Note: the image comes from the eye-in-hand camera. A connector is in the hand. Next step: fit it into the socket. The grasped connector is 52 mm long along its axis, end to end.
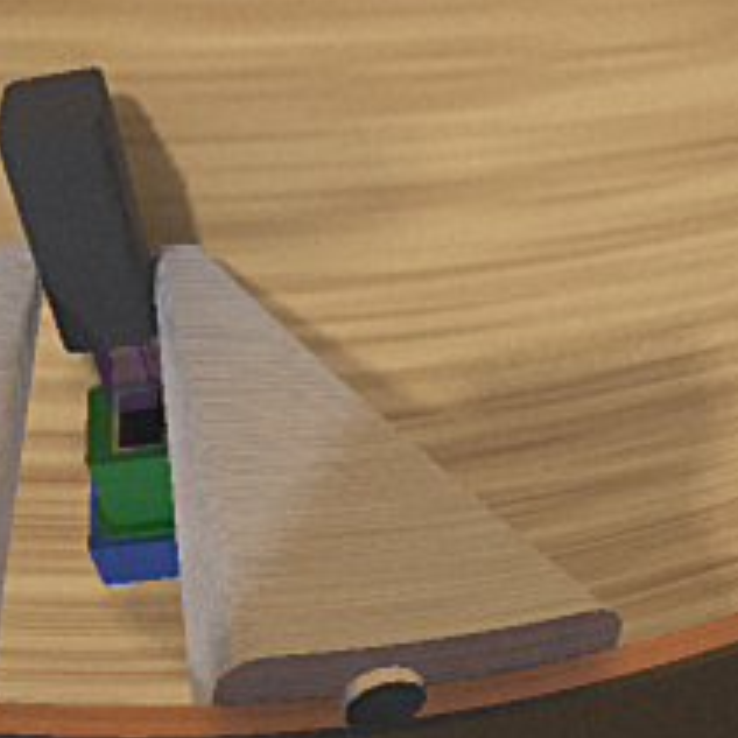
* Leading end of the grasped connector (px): (134, 384)
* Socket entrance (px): (140, 418)
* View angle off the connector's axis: 46 degrees
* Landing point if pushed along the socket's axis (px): (139, 403)
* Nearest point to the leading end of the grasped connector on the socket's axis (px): (134, 399)

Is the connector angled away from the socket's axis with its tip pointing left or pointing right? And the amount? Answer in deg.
0 degrees

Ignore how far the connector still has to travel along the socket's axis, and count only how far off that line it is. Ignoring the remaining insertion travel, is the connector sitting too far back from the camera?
Yes.

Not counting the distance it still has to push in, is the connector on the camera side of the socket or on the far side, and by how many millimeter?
On the far side, 3.2 mm.
